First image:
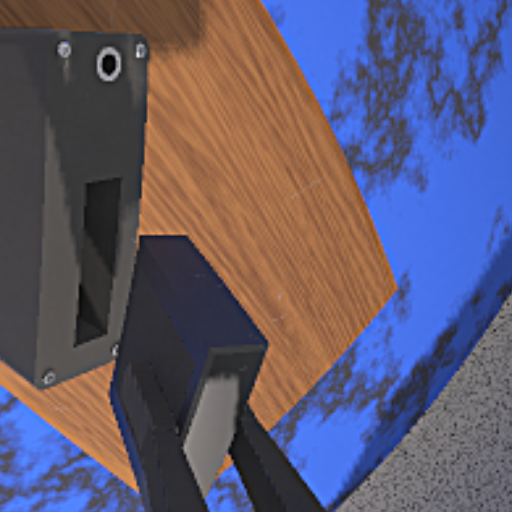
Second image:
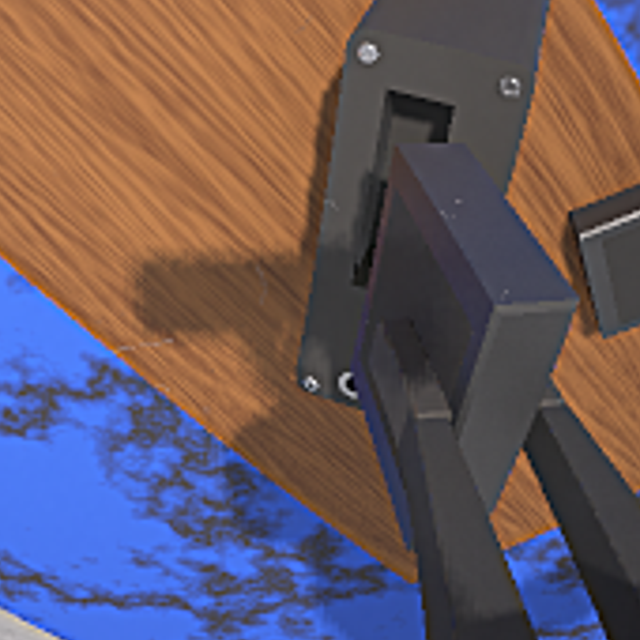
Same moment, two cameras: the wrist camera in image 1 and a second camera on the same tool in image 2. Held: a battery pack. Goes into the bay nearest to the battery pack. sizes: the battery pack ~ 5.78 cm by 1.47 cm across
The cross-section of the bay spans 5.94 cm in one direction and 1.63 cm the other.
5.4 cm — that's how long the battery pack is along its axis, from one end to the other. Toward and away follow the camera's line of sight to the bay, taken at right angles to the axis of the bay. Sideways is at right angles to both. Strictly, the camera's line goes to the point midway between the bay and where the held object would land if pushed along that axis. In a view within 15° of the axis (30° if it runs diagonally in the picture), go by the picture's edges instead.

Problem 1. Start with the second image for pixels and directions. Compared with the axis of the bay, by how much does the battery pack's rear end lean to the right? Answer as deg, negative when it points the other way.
28
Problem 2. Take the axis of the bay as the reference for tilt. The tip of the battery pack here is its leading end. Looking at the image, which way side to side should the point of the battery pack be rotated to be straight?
Right
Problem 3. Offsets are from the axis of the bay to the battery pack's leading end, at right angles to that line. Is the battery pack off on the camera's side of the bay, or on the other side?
the camera's side
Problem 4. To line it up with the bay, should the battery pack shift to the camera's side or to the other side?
the other side
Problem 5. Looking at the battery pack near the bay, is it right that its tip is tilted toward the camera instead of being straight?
No
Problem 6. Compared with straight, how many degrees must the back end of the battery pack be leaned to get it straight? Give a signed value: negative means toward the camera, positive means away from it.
+11°
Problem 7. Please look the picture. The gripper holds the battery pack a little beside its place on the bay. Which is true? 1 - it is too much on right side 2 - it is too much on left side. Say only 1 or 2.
1
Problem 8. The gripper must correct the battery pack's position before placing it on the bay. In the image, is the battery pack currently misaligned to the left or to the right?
To the right
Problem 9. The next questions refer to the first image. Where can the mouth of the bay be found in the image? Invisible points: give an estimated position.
(98, 264)
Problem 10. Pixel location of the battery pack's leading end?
(145, 319)
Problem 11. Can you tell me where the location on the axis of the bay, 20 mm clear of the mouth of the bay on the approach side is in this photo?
(141, 285)
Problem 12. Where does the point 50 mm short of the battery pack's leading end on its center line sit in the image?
(201, 436)
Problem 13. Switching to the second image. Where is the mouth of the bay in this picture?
(399, 203)
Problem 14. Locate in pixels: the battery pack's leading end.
(403, 262)
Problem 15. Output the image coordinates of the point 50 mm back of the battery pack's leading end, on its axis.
(482, 430)
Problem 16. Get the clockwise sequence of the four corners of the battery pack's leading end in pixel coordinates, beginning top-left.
(397, 144), (456, 144), (405, 360), (353, 363)
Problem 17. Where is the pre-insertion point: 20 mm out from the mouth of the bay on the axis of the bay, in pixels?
(379, 251)
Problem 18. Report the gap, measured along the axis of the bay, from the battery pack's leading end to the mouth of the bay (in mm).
29.2 mm
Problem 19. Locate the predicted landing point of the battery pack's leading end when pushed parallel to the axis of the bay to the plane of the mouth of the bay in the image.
(430, 189)
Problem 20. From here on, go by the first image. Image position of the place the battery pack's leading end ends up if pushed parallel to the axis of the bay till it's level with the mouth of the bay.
(82, 286)
